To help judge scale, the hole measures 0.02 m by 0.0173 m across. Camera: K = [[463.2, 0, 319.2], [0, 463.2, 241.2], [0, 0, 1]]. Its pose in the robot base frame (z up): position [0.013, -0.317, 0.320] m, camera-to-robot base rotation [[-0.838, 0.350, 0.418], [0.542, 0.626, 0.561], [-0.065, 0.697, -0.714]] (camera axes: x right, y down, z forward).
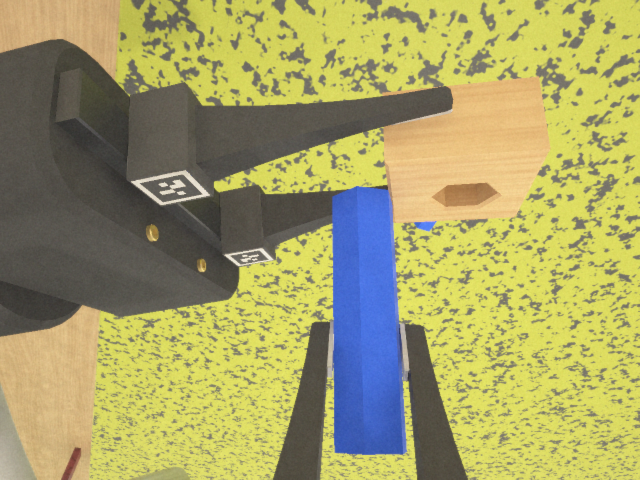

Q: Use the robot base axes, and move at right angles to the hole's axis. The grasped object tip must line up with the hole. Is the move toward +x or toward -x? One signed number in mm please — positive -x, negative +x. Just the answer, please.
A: 26.7
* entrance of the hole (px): (464, 197)
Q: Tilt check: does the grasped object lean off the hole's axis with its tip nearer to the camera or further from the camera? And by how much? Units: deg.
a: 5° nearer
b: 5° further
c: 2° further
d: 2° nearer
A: c
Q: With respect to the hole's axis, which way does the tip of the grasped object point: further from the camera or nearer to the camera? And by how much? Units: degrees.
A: further, 2°
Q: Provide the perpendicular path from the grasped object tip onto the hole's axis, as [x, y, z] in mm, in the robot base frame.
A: [-26.7, 16.2, -0.8]
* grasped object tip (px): (362, 200)
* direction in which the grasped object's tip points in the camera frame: [0.00, -0.93, 0.36]
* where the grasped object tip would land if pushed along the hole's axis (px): (362, 197)
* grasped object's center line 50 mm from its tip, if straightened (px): (364, 366)
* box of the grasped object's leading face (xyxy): [333, 186, 391, 212]
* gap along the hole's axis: 1.1 mm
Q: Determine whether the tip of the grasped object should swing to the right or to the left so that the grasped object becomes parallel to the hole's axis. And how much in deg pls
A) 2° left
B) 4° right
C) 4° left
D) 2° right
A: D
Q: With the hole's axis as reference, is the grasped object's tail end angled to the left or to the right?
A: right
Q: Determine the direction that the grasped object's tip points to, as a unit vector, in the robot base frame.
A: [-0.18, -0.38, -0.91]
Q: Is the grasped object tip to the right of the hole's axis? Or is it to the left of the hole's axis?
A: left
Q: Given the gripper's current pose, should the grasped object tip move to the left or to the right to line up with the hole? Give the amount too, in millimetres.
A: right, 30.8 mm
